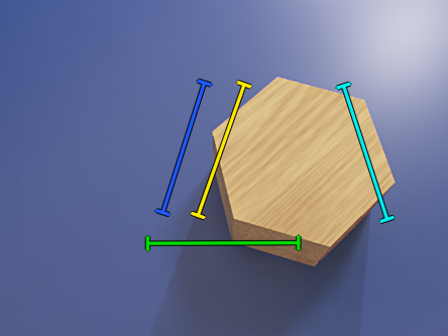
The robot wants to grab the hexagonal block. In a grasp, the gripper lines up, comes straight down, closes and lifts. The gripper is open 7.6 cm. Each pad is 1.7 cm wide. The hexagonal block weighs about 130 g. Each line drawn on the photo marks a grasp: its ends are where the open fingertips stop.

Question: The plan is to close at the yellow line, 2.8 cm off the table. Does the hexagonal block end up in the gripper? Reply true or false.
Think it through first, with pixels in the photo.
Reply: Open fingertips: (197, 215) and (244, 84)
Way in: clear.
The fingers overlap it by 1.6 cm from their tips.
They meet a corner or a slope.
That's too steep for friction to hold.
Answer: false
